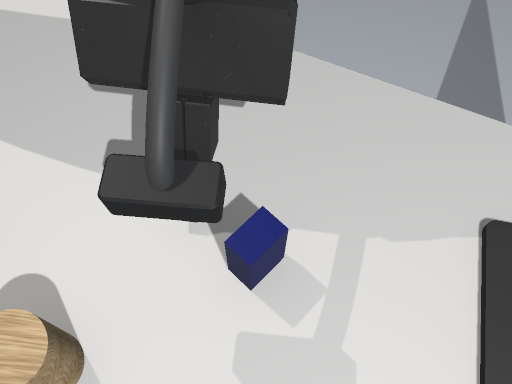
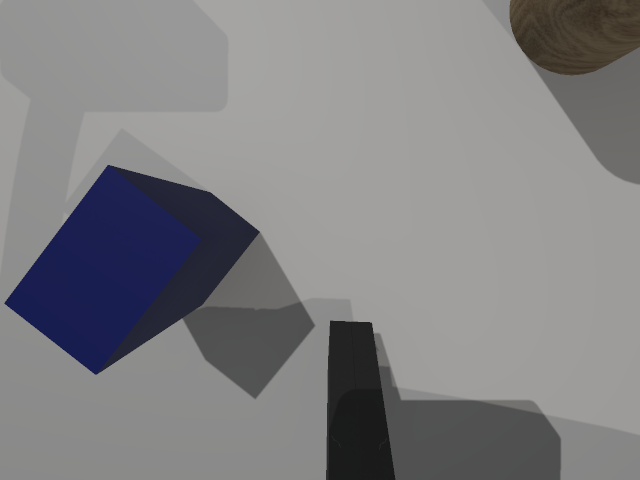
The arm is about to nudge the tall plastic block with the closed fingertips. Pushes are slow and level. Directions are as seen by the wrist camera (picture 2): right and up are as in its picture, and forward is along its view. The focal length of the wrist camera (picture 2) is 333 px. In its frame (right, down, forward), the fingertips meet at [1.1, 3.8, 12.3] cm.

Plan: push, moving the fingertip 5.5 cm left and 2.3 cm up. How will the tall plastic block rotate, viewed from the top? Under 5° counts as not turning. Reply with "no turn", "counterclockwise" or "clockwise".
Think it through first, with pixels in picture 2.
The push goes from [348, 342] to [201, 280].
In picture 2, it goes mostly left.
The center of mass is at [170, 257]. Projected to the push's height, it's at [197, 251].
The push's line passes below the center of mass.
Pushing left, below the center of mass, turns it clockwise.
Answer: clockwise
